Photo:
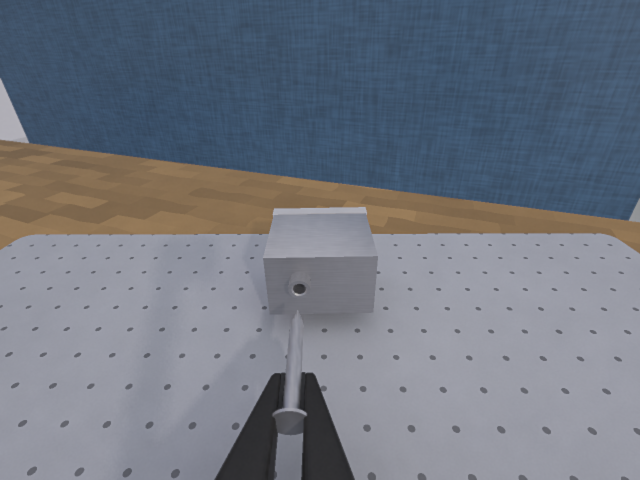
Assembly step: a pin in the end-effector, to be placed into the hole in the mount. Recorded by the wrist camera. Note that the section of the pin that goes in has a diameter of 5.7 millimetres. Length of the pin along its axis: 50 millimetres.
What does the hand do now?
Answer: It's lined up and straight, so push it straight in.
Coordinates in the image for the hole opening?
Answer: [299, 289]
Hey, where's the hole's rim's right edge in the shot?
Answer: [305, 290]
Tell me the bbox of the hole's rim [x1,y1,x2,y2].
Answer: [292, 284, 305, 294]
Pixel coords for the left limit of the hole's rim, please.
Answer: [292, 289]
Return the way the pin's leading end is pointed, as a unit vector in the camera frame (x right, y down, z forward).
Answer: [-0.01, -0.50, 0.87]
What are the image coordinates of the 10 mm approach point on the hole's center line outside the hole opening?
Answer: [298, 304]
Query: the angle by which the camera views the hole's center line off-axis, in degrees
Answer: 39
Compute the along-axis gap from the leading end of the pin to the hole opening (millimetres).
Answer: 15
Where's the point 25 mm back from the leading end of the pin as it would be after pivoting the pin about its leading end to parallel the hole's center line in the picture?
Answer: [294, 357]
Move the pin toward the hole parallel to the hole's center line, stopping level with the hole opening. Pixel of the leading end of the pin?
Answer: [299, 289]
